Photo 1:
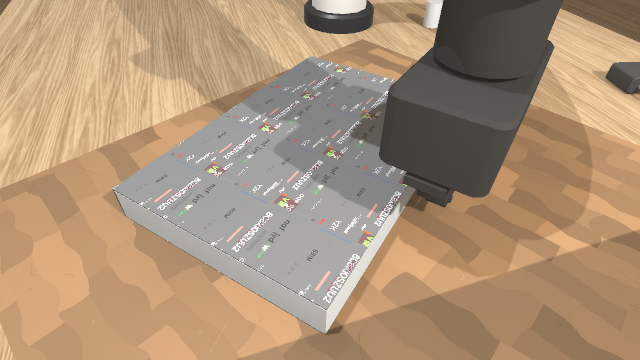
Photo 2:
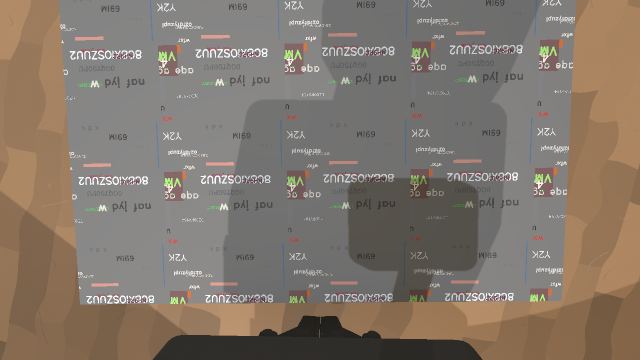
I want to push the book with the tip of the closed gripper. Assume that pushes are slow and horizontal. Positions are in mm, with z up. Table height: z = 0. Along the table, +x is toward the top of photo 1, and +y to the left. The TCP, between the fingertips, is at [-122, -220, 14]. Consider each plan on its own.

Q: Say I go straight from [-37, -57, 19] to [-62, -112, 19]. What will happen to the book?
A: It slides along with almost no turn.

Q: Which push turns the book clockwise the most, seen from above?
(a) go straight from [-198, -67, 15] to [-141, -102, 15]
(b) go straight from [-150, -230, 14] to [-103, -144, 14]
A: (b)

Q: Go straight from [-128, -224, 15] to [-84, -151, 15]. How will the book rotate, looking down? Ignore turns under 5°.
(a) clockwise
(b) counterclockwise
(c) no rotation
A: c
